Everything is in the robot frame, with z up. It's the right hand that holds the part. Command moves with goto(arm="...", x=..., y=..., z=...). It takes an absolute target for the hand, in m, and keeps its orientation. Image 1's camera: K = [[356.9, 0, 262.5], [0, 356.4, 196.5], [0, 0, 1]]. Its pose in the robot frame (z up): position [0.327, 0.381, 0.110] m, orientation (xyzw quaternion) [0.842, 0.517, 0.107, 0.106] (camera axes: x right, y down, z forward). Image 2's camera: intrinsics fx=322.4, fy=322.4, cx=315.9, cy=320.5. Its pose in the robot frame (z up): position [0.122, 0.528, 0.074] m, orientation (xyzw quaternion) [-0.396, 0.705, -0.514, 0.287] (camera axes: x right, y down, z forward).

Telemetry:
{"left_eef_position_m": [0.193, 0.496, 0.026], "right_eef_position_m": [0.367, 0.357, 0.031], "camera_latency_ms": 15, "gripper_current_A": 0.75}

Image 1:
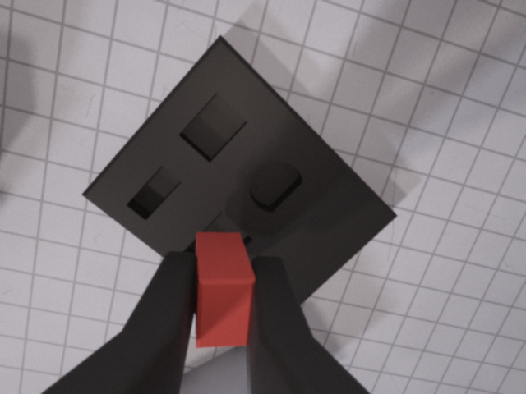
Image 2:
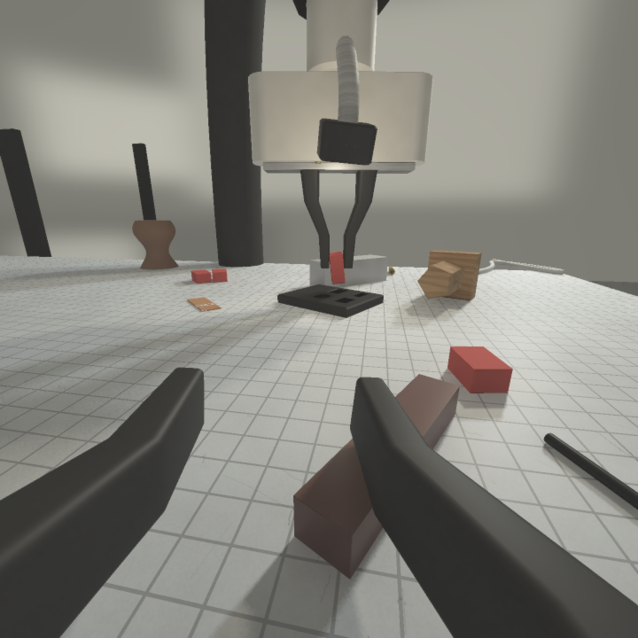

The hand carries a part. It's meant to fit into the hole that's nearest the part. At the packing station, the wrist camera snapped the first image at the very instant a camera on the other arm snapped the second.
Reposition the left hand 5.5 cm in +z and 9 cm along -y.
goto(arm="left", x=0.193, y=0.406, z=0.081)
